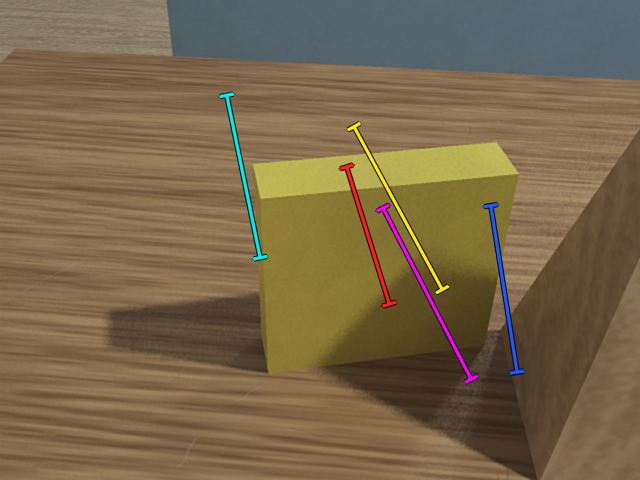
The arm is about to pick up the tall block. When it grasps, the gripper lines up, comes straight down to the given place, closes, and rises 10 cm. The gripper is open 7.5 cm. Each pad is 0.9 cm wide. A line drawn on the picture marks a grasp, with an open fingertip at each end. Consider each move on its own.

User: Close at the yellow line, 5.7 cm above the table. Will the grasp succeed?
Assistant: Yes

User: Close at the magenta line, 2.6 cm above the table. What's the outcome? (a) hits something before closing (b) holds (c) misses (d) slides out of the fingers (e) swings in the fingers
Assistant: b
